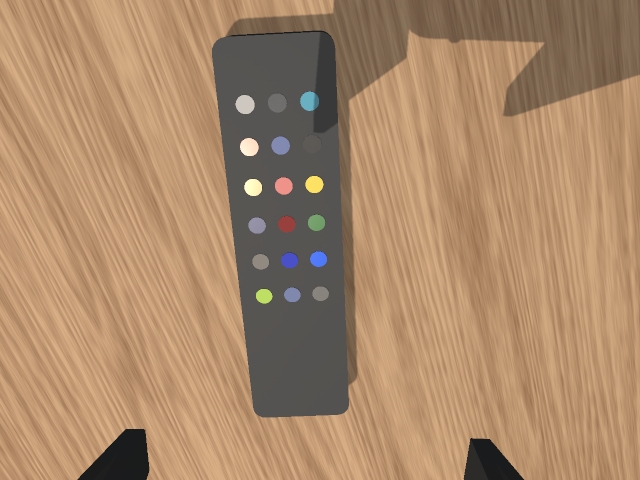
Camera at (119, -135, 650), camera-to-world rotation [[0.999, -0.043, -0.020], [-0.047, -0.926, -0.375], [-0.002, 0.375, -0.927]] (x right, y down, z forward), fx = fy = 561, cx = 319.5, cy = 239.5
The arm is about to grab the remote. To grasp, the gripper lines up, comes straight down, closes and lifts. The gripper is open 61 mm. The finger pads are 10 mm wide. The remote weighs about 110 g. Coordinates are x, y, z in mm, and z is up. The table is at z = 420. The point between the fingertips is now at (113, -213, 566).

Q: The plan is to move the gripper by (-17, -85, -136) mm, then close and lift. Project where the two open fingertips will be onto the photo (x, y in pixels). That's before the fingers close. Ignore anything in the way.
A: (223, 385) and (352, 389)

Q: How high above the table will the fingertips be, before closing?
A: 10 mm

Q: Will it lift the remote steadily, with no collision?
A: Yes
